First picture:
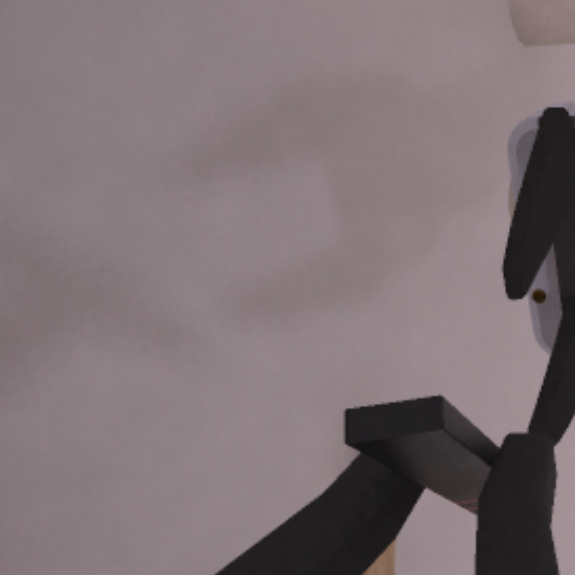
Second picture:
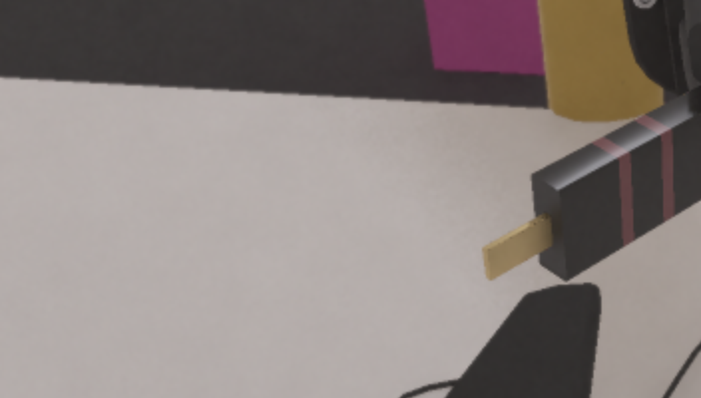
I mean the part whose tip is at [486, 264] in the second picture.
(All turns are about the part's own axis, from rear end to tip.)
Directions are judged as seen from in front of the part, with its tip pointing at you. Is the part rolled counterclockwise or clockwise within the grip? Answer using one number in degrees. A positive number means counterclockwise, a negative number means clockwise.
-9
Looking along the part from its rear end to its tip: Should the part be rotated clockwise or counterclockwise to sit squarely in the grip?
clockwise
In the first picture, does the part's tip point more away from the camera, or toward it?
away
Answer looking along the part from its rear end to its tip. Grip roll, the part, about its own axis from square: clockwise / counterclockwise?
counterclockwise
